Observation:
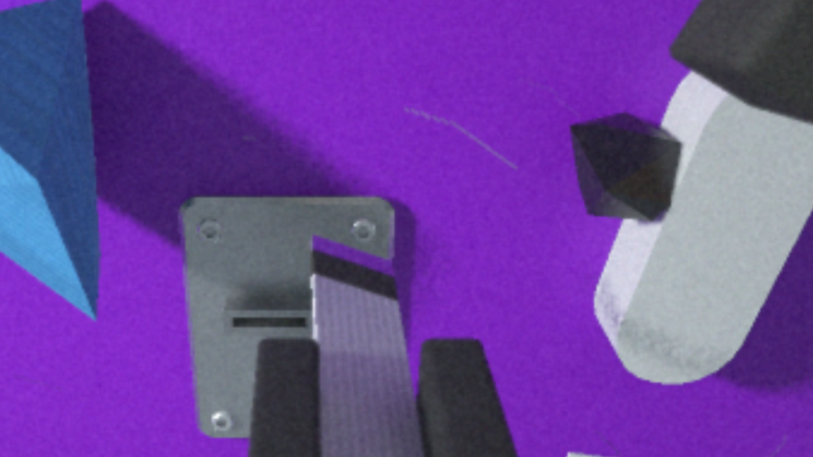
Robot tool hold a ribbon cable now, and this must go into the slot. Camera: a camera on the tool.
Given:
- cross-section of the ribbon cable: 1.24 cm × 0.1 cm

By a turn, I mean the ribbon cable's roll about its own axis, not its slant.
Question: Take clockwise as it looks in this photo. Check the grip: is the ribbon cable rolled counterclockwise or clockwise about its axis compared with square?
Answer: clockwise
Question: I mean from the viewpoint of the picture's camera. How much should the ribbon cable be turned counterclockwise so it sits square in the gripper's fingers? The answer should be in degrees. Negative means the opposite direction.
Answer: +21.9
